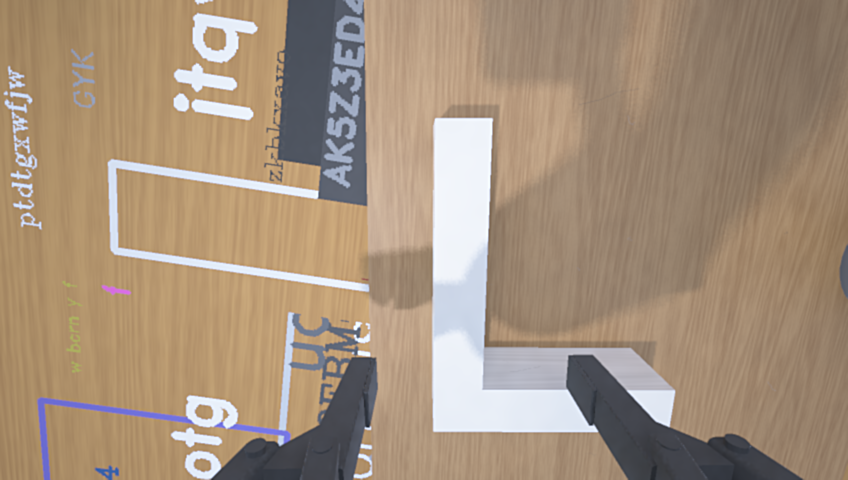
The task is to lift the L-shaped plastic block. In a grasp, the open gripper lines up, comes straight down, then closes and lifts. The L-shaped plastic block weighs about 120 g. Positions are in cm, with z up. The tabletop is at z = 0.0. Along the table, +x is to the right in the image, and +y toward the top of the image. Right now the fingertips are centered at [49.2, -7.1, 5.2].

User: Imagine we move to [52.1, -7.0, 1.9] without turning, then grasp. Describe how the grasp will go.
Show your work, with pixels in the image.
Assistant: Open fingertips: [457, 324] and [608, 323]
Their height above the table: 1.9 cm
Way in: a finger hits the L-shaped plastic block at [459, 355].
Answer: A finger hits the L-shaped plastic block on the way in.

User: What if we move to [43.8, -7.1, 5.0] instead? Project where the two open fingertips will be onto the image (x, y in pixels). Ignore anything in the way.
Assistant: [221, 368] and [406, 366]

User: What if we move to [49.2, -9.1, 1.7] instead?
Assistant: [388, 368] and [534, 366]

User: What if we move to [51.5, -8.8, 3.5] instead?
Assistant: [443, 386] and [607, 384]
